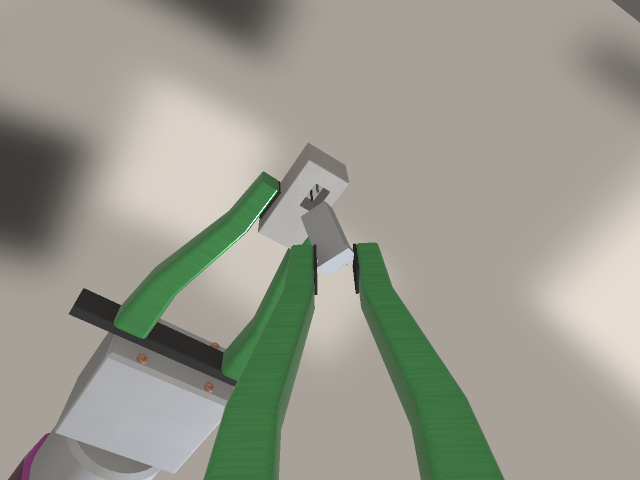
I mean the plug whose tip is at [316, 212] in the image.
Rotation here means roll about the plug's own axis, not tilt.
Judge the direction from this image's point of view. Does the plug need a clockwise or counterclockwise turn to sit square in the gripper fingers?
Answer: clockwise
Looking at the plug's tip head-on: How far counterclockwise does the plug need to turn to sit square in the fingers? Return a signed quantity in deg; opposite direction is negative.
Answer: +30
